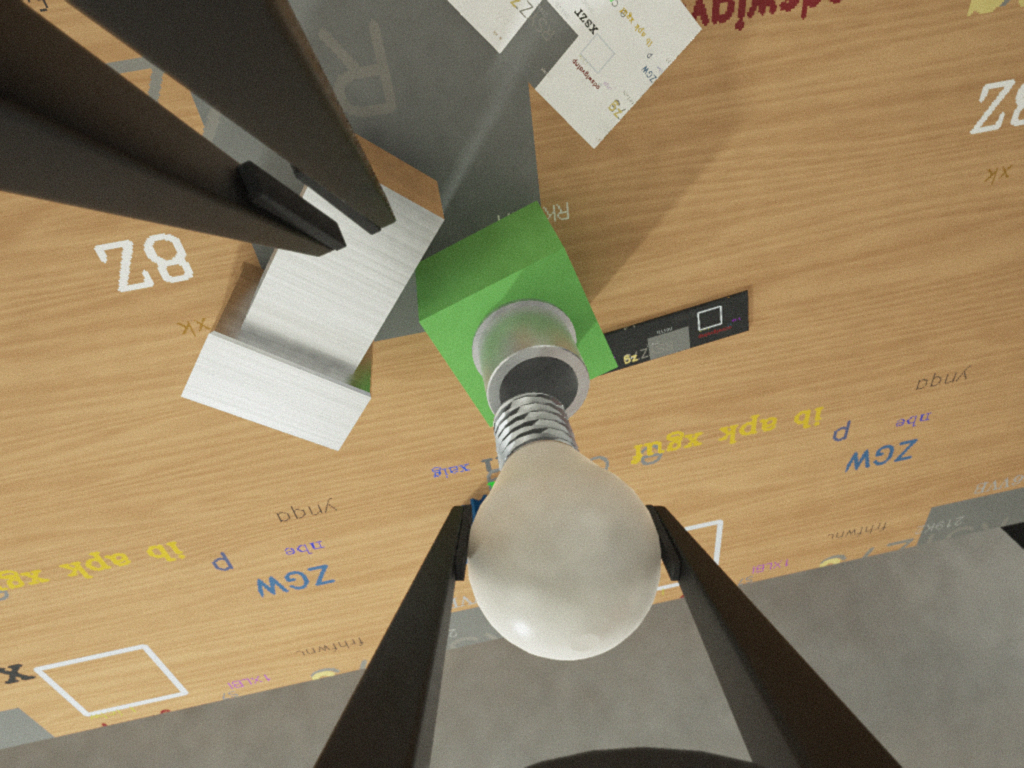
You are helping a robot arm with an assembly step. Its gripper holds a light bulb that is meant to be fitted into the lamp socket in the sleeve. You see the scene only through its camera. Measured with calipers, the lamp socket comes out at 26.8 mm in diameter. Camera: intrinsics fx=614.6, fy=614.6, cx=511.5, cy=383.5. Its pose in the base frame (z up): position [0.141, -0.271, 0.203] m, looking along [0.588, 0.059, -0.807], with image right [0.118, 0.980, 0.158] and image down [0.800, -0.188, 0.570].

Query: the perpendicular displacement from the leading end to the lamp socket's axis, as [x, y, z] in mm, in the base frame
[-10.9, 4.6, 0.0]
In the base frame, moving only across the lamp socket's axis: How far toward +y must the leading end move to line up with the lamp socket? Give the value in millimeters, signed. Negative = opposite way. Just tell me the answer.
4.6
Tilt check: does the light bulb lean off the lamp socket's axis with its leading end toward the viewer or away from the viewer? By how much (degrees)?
1 degree toward
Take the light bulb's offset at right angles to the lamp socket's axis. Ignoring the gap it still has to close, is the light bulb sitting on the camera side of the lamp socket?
No
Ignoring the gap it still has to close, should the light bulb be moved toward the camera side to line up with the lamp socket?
Yes
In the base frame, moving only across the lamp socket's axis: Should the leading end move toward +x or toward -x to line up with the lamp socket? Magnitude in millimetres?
10.9 mm -x
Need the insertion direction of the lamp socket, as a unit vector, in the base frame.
[0.00, 0.00, -1.00]
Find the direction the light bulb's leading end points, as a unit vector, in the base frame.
[-0.02, 0.02, -1.00]
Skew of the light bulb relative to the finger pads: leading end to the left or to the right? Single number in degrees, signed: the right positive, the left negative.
-8
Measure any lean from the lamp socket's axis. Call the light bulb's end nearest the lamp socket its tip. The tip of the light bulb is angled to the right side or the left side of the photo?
It is angled to the right side.
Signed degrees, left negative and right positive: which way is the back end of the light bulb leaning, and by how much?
-2°
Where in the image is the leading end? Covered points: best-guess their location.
(529, 419)
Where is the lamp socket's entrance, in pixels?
(539, 390)
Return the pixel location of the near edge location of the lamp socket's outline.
(529, 358)
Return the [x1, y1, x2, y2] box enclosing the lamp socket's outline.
[499, 356, 578, 422]
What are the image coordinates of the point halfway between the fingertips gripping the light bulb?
(558, 512)
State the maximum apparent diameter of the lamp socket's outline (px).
80
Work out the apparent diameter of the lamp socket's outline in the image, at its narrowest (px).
64
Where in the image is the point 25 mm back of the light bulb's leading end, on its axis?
(542, 470)
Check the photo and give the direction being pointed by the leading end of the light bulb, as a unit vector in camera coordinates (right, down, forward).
[-0.14, -0.59, 0.79]
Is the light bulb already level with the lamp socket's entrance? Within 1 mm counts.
yes
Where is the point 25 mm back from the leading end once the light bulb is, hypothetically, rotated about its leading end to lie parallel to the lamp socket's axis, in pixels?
(543, 469)
